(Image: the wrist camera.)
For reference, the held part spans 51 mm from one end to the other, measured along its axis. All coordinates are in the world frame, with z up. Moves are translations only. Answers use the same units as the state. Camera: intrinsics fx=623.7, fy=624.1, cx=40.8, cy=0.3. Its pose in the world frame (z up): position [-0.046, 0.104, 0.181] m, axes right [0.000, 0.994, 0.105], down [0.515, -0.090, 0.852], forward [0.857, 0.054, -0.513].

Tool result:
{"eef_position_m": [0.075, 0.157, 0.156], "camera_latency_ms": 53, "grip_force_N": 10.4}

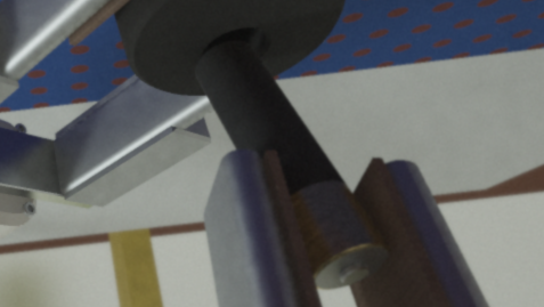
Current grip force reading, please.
10.4 N
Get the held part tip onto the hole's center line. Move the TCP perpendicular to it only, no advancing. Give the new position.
[0.075, 0.161, 0.156]
